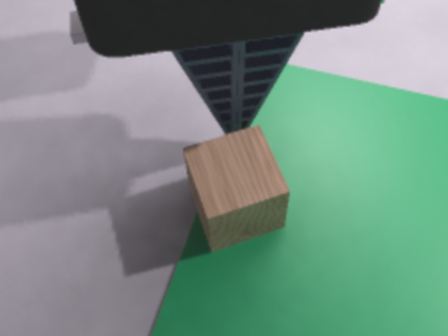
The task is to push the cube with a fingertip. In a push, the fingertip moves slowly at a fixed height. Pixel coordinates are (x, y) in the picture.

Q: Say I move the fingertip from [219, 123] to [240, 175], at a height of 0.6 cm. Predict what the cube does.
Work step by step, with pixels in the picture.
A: In the picture, it goes mostly down.
The center of mass is at [235, 188]. Projected to the push's height, it's at [235, 201].
The push's line passes right of the center of mass.
Pushing down, right of the center of mass, turns it clockwise.
Answer: It slides, and turns clockwise by about 10° (seen from above).
